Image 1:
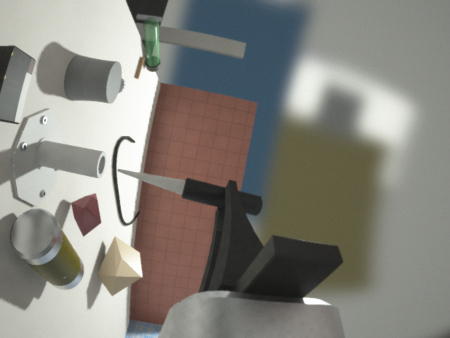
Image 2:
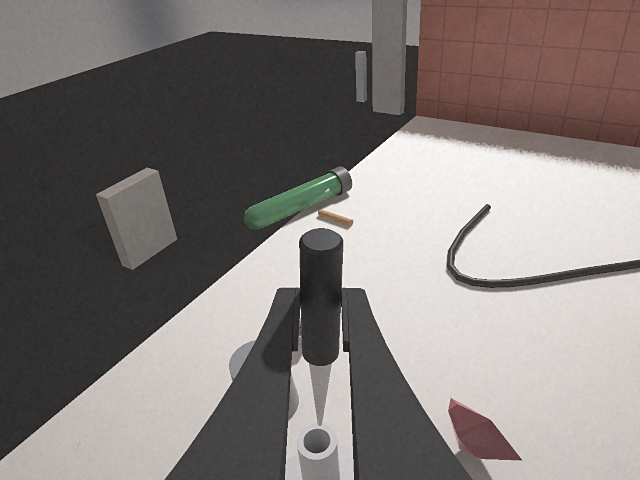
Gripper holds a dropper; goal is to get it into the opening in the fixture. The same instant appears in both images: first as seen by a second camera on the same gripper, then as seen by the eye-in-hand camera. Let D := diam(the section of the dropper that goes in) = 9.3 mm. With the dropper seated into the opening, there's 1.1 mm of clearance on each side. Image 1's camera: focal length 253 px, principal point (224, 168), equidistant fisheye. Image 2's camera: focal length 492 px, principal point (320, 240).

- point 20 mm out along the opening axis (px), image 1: (131, 170)
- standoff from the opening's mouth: 10.5 mm
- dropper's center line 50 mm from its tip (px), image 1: (194, 190)
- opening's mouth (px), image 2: (316, 440)
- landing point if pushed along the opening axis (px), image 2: (321, 439)
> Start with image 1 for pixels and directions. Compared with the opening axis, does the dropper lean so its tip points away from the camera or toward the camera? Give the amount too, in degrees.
toward, 1 deg
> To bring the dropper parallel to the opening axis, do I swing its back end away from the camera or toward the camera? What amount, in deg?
toward, 1 deg
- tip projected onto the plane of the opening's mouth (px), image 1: (102, 167)
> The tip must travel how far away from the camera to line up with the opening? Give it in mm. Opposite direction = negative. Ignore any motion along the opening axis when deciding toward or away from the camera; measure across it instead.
-1.8
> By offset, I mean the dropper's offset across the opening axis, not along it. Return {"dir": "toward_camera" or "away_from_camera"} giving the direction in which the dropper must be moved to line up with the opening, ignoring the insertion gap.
{"dir": "toward_camera"}
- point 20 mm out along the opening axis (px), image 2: (313, 410)
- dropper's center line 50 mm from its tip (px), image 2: (320, 339)
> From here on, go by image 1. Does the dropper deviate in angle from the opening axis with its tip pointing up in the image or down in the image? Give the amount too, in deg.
up, 4 deg
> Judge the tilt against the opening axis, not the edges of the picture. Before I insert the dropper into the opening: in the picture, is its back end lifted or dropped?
Dropped
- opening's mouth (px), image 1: (101, 165)
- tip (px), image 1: (117, 170)
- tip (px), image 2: (319, 423)
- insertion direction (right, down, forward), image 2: [0.07, 0.82, 0.56]
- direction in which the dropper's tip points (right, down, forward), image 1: [-0.95, -0.25, -0.18]
